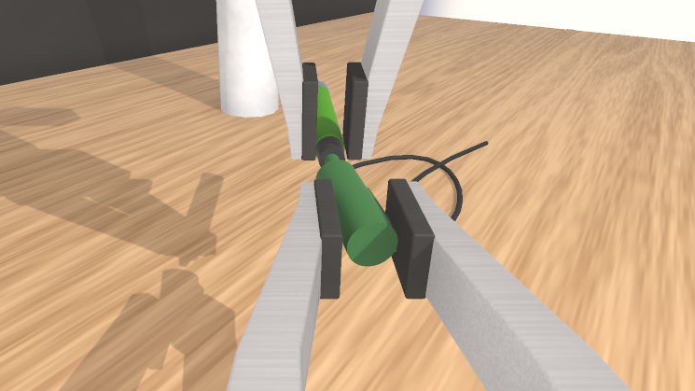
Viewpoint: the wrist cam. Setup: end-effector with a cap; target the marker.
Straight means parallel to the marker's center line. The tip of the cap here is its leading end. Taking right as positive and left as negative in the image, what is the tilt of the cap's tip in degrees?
-8.5°
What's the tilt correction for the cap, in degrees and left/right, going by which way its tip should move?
8.5° right
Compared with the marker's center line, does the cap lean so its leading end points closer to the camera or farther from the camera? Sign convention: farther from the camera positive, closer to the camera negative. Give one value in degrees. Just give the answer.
-3.5
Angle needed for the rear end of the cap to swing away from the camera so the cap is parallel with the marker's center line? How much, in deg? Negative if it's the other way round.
-3.5
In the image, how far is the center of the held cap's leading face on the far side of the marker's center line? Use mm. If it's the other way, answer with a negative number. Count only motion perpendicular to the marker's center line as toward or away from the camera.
0.4
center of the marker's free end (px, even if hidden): (333, 168)
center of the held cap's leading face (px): (335, 178)
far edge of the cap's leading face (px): (339, 195)
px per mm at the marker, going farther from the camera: 2.0
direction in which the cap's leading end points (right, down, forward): [-0.14, -0.45, 0.88]
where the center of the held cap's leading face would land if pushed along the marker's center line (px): (333, 169)
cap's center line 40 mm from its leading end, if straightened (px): (346, 227)
